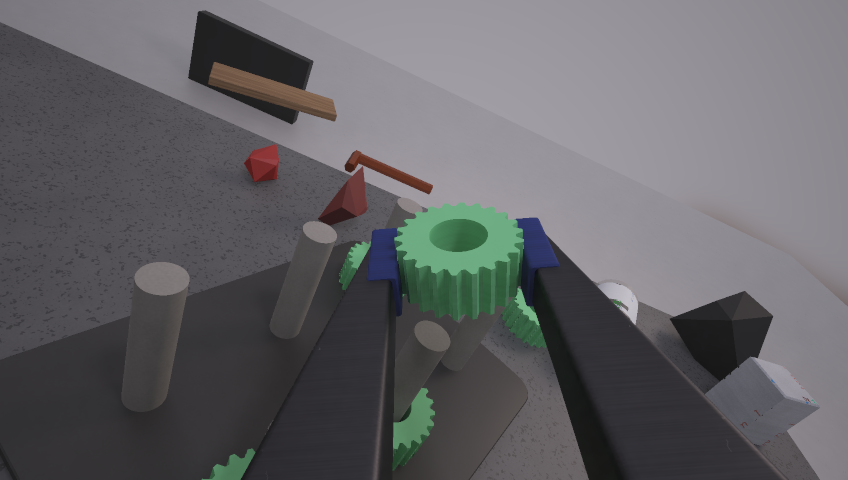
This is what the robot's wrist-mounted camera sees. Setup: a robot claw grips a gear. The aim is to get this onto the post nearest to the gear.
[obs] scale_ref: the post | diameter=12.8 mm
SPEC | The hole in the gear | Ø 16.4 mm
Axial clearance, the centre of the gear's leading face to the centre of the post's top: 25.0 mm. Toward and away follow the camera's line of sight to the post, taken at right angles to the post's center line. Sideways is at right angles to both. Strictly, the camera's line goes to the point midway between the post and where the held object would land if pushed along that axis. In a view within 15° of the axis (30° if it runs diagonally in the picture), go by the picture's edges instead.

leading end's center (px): (459, 277)
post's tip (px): (432, 335)
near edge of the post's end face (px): (425, 346)
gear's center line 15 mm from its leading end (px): (458, 235)
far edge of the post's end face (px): (438, 324)
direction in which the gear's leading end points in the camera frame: [0.07, 0.82, 0.56]
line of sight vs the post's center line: 50°
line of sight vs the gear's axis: 50°
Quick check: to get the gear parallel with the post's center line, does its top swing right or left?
right
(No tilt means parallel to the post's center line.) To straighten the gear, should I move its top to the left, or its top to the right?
Top to the right
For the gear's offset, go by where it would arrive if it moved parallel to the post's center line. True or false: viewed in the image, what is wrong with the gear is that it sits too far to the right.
False
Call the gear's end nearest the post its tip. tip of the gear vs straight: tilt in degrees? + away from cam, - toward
+13°
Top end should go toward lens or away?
away
